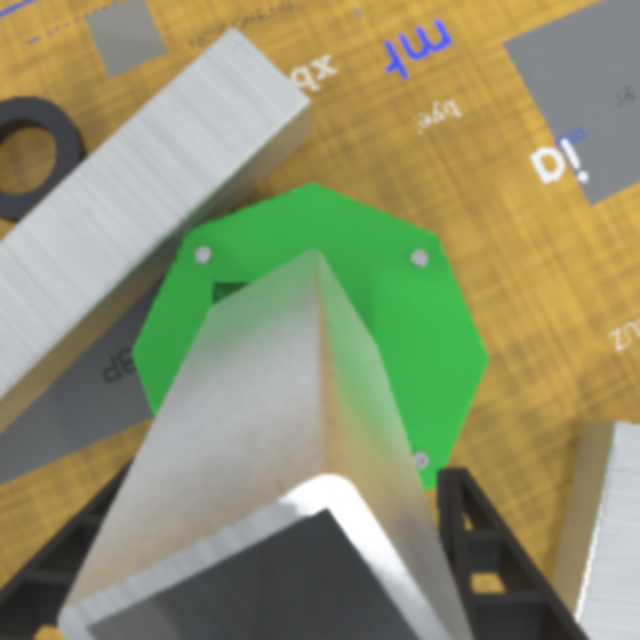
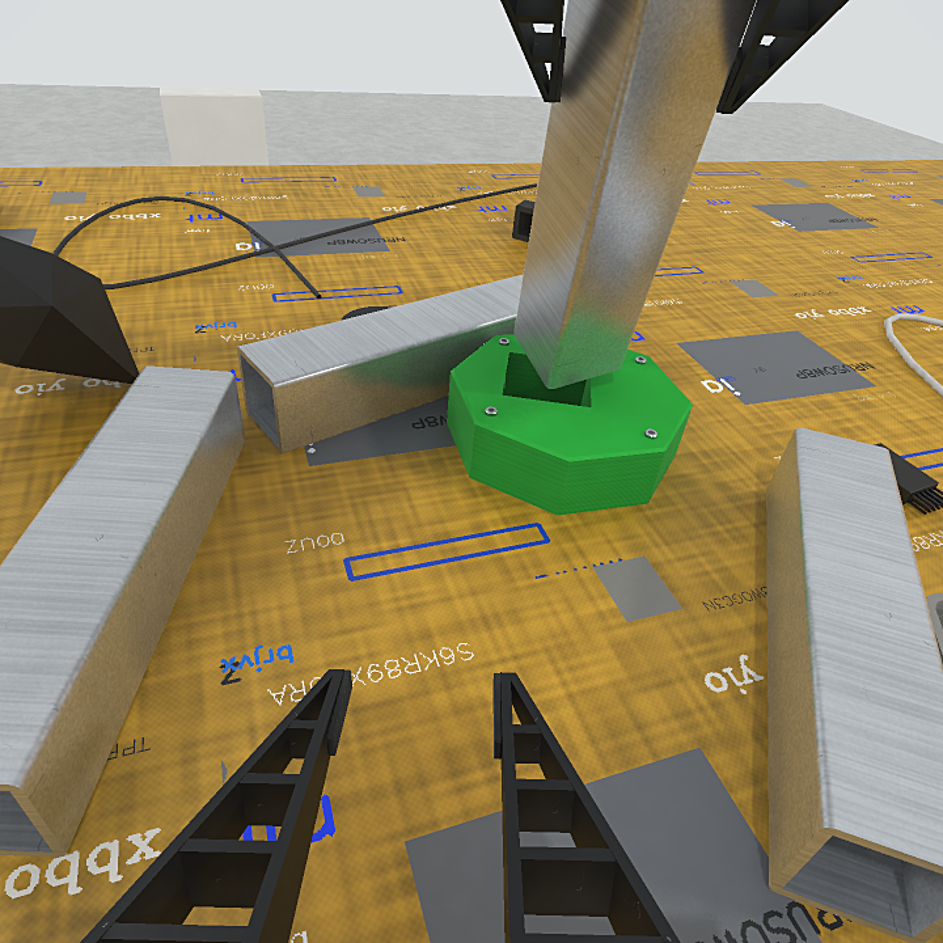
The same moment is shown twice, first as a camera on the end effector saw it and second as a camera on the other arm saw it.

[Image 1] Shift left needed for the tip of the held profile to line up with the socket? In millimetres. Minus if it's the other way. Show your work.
Tip at (293, 332), socket at (275, 345)
Gap along the axis ≈ 11.6 mm
Pushed straight in, it lands at (295, 336)
Its miss has a component of 20.1 px right
Scale that way ≈ 4.08 px/mm
Offset = 20.1 / 4.08 = 4.9 mm
Answer: 4.9

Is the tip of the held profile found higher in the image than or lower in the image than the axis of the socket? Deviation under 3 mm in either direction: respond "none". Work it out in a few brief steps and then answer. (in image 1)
Tip at (293, 332), socket at (275, 345)
Gap along the axis ≈ 11.6 mm
Pushed straight in, it lands at (295, 336)
Its miss has a component of 9.4 px toward the top of the picture
Scale that way ≈ 4.06 px/mm
Offset = 9.4 / 4.06 = 2.3 mm
Answer: none

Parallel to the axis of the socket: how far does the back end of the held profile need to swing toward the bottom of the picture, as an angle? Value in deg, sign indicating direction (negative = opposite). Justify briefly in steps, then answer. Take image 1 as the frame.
Tip at (293, 332)
50 mm back along its center line: (290, 395)
If it were straight, that would be at (285, 309)
The difference has a component of 85.3 px toward the bottom of the picture
At about 5.56 px/mm, that's 85.3 / 5.56 = 15.3 mm
Its back end leans asin(15.3 / 50) = 18° that way, so its tip points toward the top of the picture
Answer: -18

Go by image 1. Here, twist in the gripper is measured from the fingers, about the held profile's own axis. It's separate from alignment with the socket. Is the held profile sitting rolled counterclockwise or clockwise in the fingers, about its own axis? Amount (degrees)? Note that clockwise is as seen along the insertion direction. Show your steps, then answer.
Across its tip, its midline runs from (238, 364) to (349, 300)
Square in the fingers, that would run from (229, 332) to (358, 332)
So it's rolled about 31° counterclockwise
Answer: 31° counterclockwise

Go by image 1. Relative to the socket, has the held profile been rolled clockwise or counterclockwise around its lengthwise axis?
Counterclockwise

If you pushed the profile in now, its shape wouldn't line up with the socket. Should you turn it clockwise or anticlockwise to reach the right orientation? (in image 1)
Turn it clockwise.

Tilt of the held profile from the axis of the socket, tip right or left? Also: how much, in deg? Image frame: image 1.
1° left

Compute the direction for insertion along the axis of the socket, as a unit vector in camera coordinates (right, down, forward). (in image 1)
[-0.04, 0.22, 0.97]

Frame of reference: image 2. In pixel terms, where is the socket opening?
(548, 378)

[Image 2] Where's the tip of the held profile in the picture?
(566, 349)

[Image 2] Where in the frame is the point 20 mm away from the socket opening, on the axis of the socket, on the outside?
(557, 329)

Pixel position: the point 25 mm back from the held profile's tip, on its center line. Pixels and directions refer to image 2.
(580, 296)

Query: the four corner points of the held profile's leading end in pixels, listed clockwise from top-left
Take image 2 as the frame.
(511, 330), (584, 311), (623, 368), (548, 390)

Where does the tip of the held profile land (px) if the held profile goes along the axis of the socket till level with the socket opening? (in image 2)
(561, 377)

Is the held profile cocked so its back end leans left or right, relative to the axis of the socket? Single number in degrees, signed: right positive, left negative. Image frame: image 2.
2
